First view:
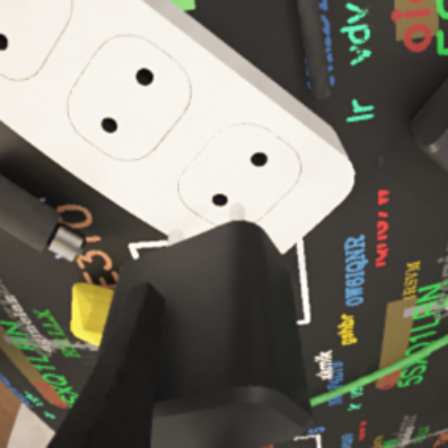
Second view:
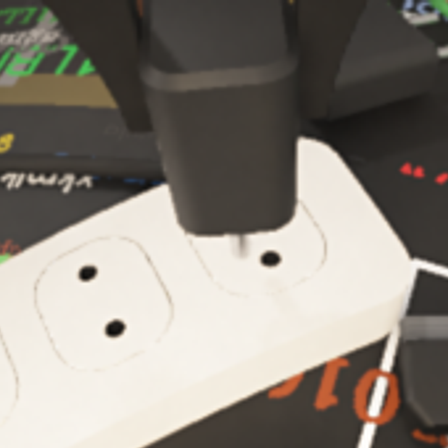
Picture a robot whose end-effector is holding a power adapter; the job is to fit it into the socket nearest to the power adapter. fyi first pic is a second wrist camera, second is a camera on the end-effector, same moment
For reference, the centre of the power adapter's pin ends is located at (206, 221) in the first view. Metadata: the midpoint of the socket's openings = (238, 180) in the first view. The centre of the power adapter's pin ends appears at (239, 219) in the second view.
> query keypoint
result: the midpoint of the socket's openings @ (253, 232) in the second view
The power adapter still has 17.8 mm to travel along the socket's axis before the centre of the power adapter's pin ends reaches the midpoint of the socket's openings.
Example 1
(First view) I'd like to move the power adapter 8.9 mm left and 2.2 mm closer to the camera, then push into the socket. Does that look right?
Not yet. That move goes the wrong way. Roll the power adapter 22° counterclockwise, as seen from its rear end. Shift the power adapter 8.9 mm right and 2.2 mm closer to the camera. Then slide it straight in.

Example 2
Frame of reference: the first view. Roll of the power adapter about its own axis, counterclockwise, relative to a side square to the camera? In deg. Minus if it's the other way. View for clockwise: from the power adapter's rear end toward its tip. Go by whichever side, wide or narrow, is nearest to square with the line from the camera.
35

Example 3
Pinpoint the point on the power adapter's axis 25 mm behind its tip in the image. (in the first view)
(201, 290)

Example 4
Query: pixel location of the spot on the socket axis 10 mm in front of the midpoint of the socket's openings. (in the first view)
(239, 199)

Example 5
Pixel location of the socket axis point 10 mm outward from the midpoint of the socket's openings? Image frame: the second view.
(251, 208)

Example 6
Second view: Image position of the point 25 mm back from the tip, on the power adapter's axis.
(231, 146)

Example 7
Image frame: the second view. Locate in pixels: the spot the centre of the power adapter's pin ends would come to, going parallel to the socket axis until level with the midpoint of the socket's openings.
(244, 260)

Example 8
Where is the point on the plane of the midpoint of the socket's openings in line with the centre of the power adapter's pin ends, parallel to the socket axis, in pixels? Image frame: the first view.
(209, 185)

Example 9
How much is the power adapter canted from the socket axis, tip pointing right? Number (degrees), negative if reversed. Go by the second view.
0
